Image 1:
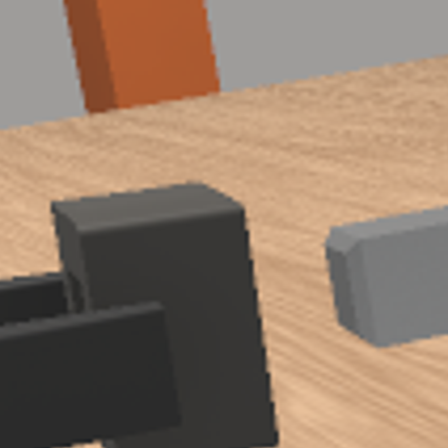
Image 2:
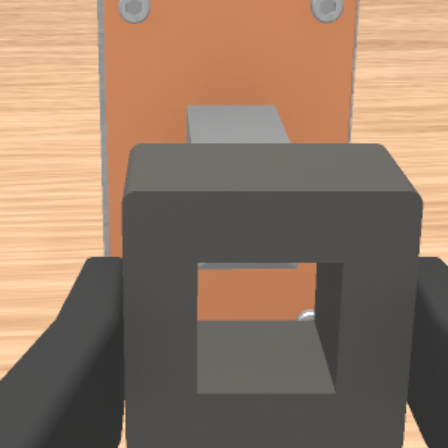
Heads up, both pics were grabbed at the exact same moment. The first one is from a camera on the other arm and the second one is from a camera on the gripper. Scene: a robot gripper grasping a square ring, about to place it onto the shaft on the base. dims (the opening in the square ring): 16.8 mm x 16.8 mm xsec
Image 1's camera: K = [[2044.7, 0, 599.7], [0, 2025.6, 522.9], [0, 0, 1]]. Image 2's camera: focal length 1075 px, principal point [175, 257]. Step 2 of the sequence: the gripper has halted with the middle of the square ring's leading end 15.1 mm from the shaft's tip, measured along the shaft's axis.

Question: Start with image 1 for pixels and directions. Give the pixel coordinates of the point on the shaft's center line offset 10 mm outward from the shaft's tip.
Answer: [274, 302]
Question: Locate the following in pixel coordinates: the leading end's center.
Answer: [239, 309]
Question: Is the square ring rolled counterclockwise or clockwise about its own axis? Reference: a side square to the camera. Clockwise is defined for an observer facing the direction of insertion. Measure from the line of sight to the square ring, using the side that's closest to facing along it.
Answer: Clockwise
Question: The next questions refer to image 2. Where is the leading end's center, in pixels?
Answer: [255, 263]
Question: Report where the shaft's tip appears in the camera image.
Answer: [248, 225]
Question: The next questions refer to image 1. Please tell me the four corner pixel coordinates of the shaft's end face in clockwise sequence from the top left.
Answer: [323, 244], [345, 254], [358, 336], [337, 323]
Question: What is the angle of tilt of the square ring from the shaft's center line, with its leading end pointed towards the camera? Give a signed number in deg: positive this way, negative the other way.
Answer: 1
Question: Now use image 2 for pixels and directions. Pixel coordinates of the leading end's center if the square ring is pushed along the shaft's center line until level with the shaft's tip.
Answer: [246, 225]
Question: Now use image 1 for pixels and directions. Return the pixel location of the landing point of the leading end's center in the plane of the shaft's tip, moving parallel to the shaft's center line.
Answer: [340, 289]
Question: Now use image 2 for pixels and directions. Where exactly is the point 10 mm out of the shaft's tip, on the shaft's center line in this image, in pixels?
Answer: [254, 249]
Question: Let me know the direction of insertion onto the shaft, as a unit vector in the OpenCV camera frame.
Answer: [-0.02, -0.38, 0.93]
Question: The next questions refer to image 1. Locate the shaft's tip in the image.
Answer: [341, 289]
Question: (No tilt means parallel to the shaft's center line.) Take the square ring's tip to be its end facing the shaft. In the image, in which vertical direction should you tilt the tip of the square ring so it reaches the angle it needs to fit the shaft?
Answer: Up
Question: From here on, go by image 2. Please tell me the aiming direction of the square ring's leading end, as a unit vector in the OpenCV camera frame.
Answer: [0.00, -0.35, 0.94]
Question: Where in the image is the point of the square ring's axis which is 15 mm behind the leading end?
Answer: [263, 306]
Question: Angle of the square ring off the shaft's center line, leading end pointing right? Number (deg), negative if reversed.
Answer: 1
